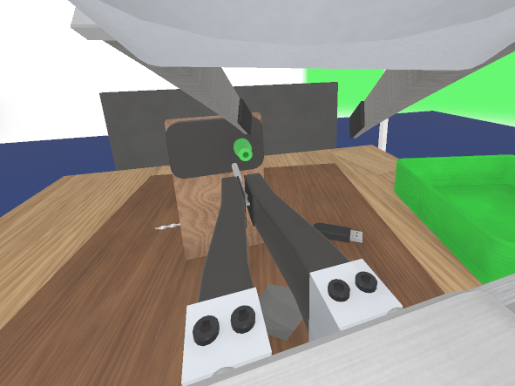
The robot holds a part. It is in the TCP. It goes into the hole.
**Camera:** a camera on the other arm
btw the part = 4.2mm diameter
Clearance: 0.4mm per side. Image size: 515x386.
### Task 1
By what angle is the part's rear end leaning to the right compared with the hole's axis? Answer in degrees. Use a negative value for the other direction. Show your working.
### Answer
Leading end at [234, 165]
50 mm back along its center line: [244, 197]
If it were straight, that would be at [243, 198]
The difference has a component of 1.4 px to the right
At about 1.86 px/mm, that's 1.4 / 1.86 = 0.8 mm
Its rear end leans asin(0.8 / 50) = 1° that way, so its leading end points to the left
Final answer: 1

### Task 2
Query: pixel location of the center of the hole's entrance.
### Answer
[245, 154]

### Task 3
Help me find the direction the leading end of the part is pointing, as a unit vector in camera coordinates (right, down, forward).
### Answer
[-0.29, -0.23, 0.93]

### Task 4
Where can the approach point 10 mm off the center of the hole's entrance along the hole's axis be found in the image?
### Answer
[247, 159]

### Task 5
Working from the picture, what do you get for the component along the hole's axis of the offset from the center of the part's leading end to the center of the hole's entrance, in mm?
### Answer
10.8

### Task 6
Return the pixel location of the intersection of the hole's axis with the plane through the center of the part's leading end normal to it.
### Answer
[247, 159]

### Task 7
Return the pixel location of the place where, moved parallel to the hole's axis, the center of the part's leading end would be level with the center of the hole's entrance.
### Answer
[232, 160]
